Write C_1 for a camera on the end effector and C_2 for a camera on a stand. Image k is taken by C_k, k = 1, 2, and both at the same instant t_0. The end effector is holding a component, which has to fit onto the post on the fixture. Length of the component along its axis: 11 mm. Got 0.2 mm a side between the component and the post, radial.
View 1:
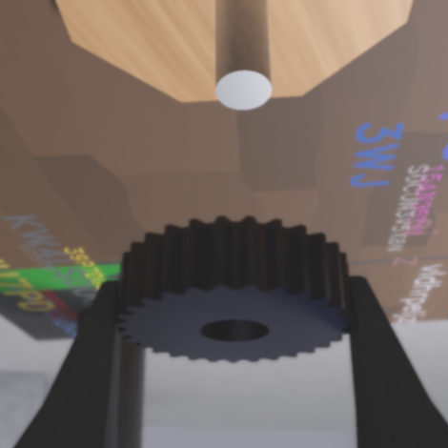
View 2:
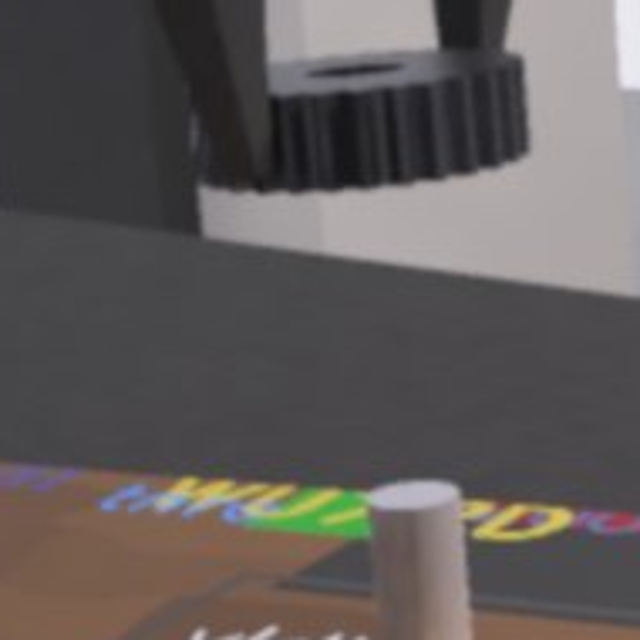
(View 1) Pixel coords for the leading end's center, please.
(234, 271)
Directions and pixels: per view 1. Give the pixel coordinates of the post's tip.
(243, 91)
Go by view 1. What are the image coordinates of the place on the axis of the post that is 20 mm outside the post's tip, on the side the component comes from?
(245, 171)
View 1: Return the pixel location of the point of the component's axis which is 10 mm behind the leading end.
(234, 324)
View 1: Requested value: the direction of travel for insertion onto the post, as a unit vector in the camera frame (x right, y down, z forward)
[-0.01, -0.92, 0.39]
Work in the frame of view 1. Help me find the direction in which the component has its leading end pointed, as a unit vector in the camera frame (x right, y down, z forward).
[0.00, -0.92, 0.39]
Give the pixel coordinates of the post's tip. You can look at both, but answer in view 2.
(412, 495)
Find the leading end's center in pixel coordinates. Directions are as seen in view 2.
(363, 164)
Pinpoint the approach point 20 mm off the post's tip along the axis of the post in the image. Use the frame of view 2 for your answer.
(399, 339)
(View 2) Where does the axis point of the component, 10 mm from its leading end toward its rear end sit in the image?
(355, 81)
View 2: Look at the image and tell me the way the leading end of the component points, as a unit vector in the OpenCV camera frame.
[0.08, 0.97, 0.23]
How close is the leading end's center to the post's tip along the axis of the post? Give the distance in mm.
42.1 mm
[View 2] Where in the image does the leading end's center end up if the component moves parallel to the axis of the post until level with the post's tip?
(392, 499)
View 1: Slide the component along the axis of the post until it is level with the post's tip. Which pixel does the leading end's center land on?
(231, 87)
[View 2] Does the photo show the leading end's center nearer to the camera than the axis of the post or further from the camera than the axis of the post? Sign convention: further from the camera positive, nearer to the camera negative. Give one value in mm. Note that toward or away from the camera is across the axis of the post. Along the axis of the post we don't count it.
-1.3
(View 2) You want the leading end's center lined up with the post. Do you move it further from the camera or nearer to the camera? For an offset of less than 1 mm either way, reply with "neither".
Further
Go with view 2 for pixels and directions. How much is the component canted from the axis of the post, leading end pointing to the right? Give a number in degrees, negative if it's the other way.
0.4
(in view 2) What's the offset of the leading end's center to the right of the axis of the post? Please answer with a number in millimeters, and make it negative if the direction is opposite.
-2.5
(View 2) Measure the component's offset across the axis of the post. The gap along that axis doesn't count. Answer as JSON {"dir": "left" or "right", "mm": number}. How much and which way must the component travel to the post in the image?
{"dir": "right", "mm": 2.5}
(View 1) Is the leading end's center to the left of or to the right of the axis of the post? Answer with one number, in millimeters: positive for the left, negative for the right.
2.6
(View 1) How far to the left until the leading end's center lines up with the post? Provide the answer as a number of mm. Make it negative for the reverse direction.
-2.6
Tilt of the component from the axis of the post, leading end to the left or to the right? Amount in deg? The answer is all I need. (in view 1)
Right, 0.6 degrees
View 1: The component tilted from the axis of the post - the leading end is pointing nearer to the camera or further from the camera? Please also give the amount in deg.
0.0 degrees
